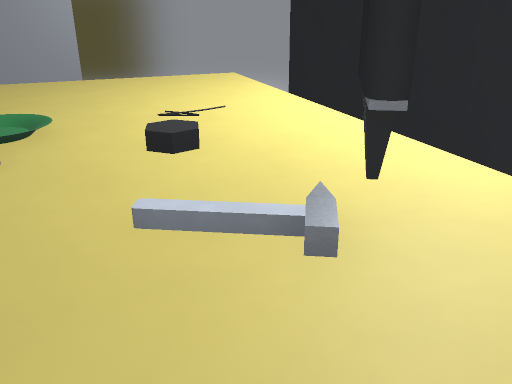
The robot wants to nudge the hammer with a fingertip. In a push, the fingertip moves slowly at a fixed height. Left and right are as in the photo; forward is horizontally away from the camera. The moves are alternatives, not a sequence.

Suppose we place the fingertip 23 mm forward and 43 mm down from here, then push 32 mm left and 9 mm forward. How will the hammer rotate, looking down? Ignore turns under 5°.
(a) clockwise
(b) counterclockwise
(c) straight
c

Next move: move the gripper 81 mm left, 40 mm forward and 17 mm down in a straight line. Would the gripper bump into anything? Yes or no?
No

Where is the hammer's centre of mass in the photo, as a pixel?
(310, 219)

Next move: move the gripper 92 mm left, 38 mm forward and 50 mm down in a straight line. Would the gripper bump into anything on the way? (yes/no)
yes

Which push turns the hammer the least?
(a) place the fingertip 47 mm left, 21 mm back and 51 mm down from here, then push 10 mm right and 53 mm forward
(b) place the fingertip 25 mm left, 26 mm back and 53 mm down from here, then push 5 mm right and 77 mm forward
(a)

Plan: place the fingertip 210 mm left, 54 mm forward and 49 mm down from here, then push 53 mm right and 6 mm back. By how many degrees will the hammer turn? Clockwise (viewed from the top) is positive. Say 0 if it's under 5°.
0

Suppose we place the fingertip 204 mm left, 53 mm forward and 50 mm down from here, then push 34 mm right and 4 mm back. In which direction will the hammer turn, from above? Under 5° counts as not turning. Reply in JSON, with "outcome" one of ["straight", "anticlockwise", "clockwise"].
{"outcome": "straight"}

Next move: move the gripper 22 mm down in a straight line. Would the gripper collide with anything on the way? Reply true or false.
false

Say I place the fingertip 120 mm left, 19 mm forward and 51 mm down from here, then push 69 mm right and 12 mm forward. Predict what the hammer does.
It slides, and turns clockwise by about 15° (seen from above).

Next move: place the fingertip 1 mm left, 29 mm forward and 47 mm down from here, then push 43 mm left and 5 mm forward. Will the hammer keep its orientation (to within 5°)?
Yes.

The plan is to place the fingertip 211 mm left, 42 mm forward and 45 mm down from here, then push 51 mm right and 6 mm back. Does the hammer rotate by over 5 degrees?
No

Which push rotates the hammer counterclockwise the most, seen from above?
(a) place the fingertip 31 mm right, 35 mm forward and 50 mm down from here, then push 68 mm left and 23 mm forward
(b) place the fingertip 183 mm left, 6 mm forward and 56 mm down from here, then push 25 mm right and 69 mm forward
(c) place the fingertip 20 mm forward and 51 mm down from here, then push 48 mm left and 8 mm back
(a)

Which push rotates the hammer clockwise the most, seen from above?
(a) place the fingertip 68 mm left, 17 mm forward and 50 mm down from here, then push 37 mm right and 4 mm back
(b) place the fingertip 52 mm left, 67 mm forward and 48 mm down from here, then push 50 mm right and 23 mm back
(b)
